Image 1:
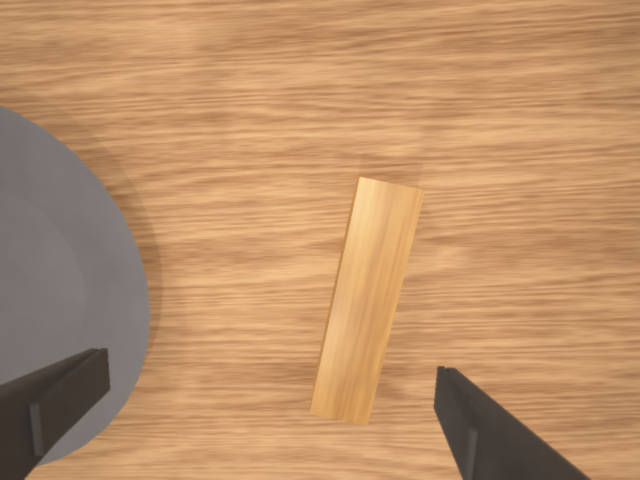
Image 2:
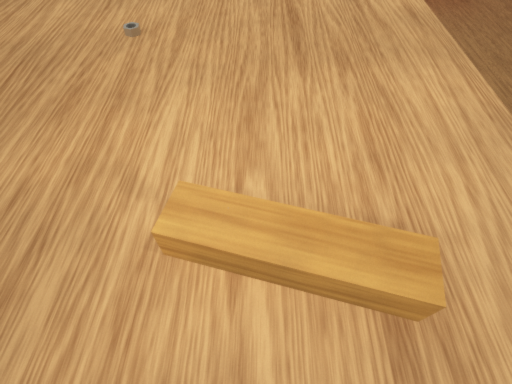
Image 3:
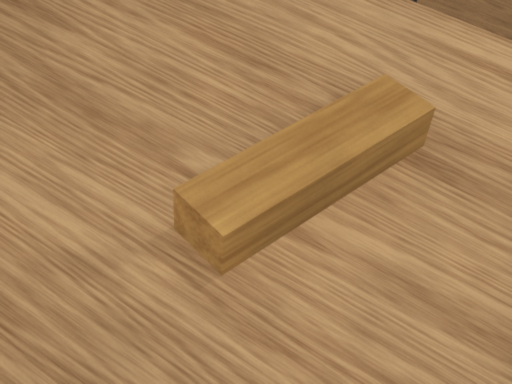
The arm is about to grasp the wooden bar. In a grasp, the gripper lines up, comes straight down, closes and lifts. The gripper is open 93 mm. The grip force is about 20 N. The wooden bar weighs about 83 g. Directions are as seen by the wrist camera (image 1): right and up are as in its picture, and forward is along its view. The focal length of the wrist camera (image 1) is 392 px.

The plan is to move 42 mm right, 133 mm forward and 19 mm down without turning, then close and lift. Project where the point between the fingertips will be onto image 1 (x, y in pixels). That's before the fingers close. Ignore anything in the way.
(365, 333)

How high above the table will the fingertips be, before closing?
9 mm

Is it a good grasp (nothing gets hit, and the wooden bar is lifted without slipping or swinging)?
Yes

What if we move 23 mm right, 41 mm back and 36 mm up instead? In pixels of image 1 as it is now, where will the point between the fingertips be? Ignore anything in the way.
(369, 259)

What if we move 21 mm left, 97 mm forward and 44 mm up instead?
(254, 230)

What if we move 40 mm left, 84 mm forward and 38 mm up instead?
(211, 242)
